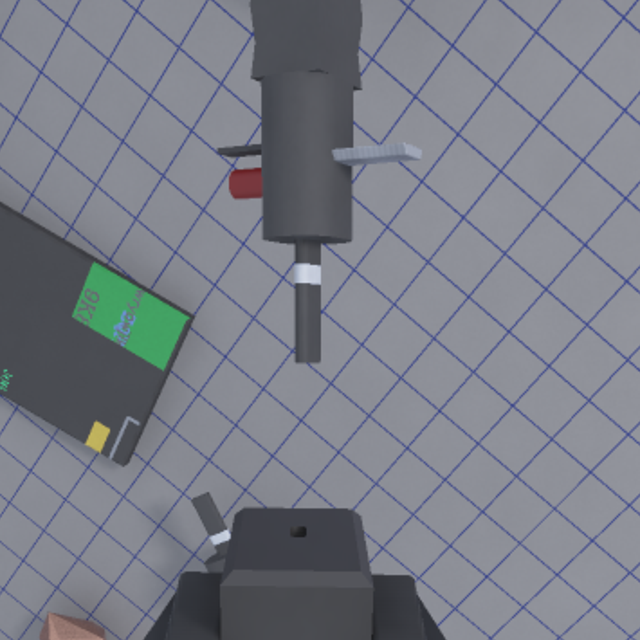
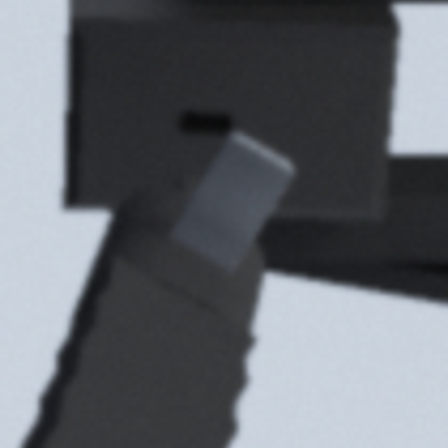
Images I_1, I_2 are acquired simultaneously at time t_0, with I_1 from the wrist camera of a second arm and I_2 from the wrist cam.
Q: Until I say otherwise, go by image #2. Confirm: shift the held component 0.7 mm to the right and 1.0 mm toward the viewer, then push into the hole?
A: Not yet. That move goes the wrong way. Tilt the held component's tail end 8° to the right, pivoting on its tip. Twist it 27° anticlockwise, as seen from its tail end. Move the held component 0.7 mm to the right and 1.0 mm away from the viewer. Then guide it straight in.
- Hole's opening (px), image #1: [298, 531]
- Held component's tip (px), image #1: [307, 363]
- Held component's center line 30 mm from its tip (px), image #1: [307, 97]
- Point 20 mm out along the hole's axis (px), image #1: [300, 374]
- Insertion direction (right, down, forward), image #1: [-0.01, 0.93, 0.36]
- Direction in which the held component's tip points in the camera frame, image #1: [0.01, 0.97, 0.23]
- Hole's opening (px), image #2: [204, 123]
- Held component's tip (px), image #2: [203, 193]
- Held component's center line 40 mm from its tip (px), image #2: [140, 397]
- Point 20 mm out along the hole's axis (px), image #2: [212, 199]
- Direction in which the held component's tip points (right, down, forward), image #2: [0.16, -0.45, 0.88]
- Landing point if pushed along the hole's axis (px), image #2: [195, 113]
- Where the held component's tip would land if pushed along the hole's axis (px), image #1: [304, 529]
